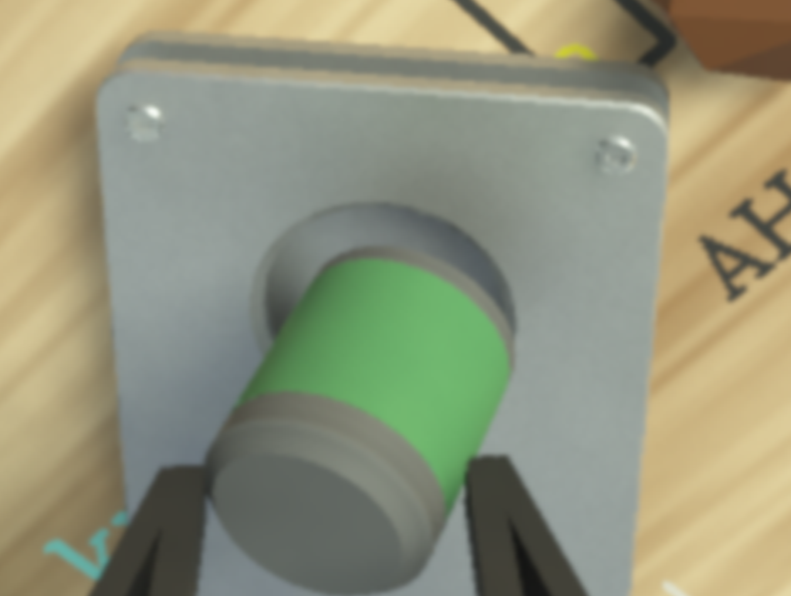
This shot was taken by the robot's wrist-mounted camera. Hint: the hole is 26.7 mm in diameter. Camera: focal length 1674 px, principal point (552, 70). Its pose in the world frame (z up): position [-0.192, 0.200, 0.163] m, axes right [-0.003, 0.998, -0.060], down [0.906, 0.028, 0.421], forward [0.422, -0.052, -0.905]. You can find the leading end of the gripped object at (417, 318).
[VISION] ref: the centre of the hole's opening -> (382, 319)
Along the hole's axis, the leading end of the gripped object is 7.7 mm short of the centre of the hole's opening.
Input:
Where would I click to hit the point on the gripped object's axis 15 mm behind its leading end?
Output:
(362, 422)
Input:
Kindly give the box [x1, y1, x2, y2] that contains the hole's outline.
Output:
[261, 212, 503, 419]
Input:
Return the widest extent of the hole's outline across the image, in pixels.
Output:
245
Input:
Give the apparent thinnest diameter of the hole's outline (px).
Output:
203
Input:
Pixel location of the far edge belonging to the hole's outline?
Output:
(358, 415)
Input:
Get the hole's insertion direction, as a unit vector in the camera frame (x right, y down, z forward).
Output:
[0.06, -0.42, 0.90]
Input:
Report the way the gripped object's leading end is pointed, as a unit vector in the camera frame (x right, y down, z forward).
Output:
[0.29, -0.55, 0.78]
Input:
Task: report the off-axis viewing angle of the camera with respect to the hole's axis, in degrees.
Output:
35
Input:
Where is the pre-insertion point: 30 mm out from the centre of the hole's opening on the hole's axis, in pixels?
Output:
(333, 499)
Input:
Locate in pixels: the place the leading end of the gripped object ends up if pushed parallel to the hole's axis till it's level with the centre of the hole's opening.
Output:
(427, 278)
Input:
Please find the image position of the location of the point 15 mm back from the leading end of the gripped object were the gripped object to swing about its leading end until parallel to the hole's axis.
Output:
(396, 406)
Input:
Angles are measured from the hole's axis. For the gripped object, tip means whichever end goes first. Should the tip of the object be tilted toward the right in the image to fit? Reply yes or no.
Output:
no
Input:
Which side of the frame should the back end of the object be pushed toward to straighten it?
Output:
Right
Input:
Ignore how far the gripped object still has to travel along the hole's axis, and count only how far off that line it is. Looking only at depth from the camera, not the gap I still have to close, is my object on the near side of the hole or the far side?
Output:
It's on the near side.
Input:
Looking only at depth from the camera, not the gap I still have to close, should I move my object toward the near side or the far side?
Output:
Toward the far side.
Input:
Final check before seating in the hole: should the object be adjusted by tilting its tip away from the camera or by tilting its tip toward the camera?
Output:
It should be adjusted by tilting its tip 13° away from the camera.
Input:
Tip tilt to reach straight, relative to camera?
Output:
13° away from the camera.
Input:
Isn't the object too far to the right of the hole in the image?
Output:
Yes
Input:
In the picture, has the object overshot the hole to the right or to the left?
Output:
It has overshot to the right.
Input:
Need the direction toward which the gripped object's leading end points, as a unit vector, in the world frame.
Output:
[-0.17, 0.24, -0.96]
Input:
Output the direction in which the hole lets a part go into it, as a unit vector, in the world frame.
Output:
[0.00, 0.00, -1.00]
